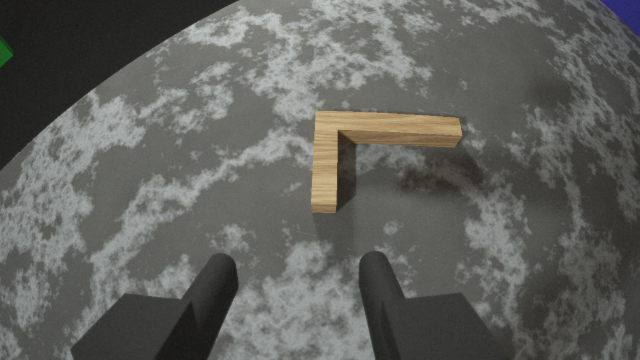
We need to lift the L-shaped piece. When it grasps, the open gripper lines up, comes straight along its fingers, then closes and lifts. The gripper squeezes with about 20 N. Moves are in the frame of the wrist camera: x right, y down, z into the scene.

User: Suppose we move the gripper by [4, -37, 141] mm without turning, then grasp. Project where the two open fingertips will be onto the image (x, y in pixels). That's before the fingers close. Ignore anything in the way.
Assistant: [284, 180] and [343, 178]

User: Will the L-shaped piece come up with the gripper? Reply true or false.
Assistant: true

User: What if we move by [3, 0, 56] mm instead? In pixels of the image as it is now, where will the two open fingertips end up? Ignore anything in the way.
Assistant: [267, 246] and [352, 244]

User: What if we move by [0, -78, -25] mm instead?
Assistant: [220, 55] and [366, 48]
